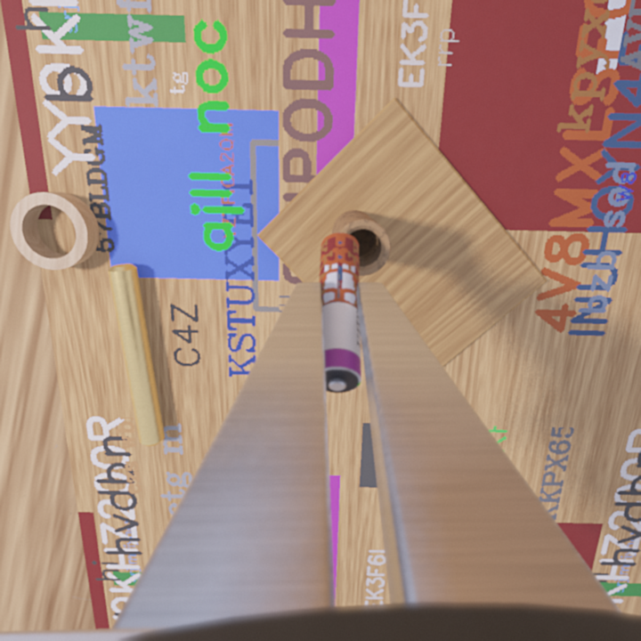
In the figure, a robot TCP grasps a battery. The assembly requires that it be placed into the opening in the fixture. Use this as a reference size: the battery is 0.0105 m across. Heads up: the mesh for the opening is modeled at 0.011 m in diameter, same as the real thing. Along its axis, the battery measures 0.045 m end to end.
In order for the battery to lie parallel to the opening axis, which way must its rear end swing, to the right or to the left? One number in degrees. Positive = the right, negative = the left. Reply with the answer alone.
2
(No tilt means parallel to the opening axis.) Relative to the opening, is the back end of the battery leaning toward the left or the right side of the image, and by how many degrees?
Toward the left side, 2 degrees
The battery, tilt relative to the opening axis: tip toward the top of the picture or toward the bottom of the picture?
up
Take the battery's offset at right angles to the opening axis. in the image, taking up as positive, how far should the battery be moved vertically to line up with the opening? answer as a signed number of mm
-1 mm
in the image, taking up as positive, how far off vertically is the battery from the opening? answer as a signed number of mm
+1 mm
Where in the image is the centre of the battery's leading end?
[339, 246]
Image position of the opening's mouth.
[362, 248]
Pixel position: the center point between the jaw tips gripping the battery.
[339, 289]
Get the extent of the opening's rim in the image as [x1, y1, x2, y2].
[344, 229, 381, 267]
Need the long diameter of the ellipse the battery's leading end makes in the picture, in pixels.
36
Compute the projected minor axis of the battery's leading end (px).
27
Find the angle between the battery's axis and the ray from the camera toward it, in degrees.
42
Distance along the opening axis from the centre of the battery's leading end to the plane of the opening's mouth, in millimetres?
Hard to tell when looking along the axis: probably 0 to 8 mm. A side view would help.
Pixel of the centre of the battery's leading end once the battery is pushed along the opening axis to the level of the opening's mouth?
[339, 243]
